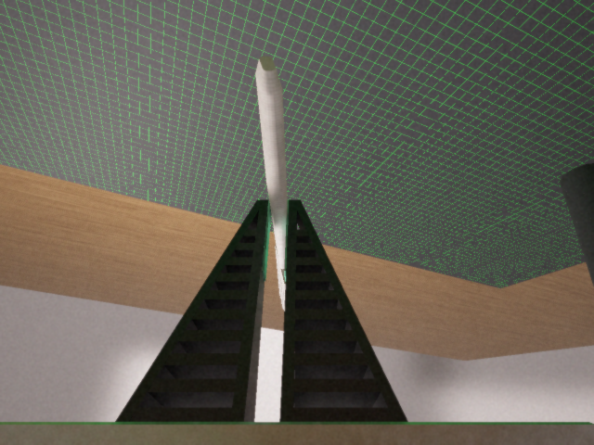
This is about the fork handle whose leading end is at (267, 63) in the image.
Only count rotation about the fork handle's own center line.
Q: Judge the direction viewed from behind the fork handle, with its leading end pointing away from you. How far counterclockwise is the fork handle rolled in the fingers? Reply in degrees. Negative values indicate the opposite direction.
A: -13

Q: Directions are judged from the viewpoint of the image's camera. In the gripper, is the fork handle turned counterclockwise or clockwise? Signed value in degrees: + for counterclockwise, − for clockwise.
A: 13

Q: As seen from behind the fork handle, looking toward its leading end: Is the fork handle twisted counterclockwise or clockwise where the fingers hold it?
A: clockwise
